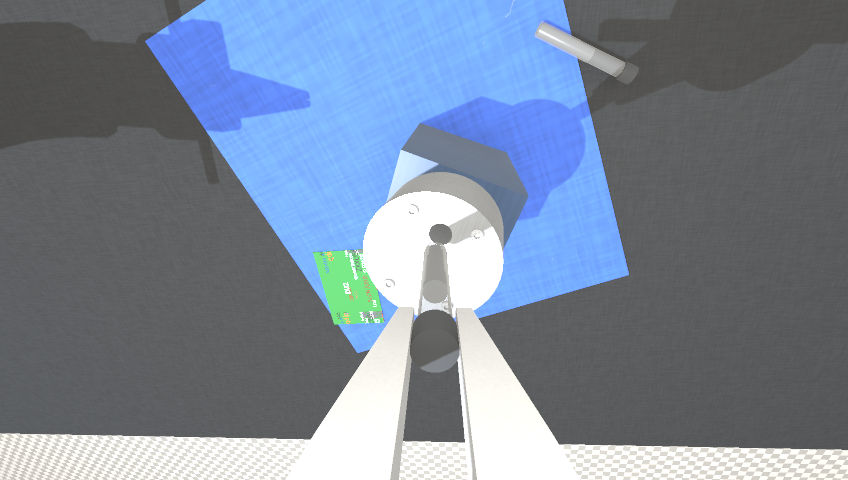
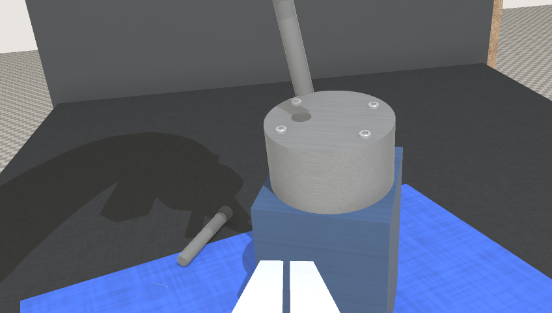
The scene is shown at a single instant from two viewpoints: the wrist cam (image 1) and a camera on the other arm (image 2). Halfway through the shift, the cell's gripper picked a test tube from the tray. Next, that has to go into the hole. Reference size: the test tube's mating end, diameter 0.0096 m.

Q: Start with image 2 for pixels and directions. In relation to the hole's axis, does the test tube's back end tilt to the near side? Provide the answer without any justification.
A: no

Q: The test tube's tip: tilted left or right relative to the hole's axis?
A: right

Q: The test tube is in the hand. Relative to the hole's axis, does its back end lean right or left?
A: left

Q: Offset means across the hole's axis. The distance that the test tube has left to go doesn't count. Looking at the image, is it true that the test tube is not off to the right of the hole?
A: No

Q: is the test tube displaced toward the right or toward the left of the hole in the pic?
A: toward the right
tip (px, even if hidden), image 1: [435, 252]
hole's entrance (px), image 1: [440, 234]
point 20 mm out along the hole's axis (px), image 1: [432, 253]
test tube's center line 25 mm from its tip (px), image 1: [435, 274]
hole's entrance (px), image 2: [301, 117]
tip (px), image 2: [305, 95]
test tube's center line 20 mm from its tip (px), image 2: [296, 57]
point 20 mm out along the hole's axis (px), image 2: [298, 81]
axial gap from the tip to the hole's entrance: 12.4 mm
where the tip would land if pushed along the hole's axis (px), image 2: [306, 116]
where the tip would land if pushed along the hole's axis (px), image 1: [440, 240]

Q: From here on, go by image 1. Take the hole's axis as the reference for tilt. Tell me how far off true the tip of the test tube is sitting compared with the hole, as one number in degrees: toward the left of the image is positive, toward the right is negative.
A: 7°

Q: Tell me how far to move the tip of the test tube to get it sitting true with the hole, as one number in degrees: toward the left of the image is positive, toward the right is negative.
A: -7°
